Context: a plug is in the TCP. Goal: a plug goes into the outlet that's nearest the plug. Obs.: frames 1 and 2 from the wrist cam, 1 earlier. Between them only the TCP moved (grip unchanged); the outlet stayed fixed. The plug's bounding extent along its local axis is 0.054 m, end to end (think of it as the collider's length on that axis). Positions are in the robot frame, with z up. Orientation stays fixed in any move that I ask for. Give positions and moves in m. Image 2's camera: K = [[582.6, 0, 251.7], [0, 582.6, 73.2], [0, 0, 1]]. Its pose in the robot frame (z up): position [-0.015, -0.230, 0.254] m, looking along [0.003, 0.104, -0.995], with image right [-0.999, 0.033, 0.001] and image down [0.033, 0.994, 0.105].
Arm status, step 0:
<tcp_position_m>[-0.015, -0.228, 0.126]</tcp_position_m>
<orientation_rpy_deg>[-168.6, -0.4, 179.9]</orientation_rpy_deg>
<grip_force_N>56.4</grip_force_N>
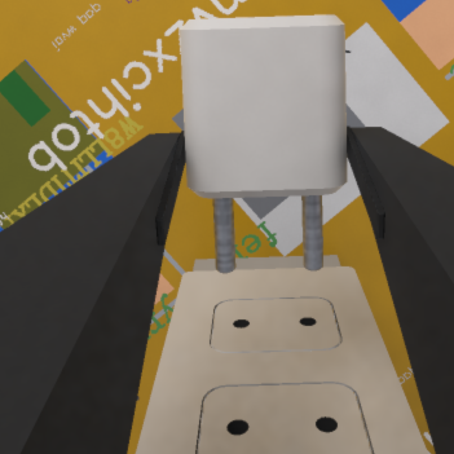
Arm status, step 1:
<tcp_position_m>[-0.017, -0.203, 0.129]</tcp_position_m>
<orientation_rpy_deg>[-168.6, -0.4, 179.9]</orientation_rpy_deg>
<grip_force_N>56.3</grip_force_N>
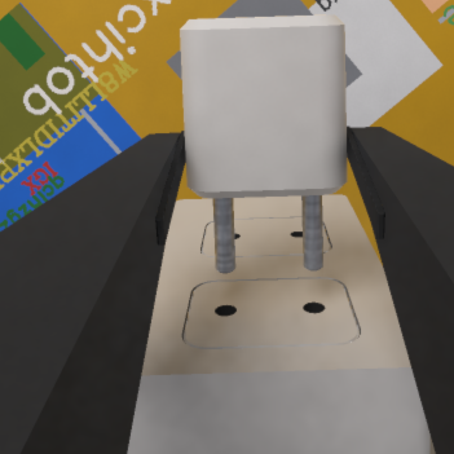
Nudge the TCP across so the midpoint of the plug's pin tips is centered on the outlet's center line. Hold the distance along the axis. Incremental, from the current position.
[0.000, 0.000, 0.002]
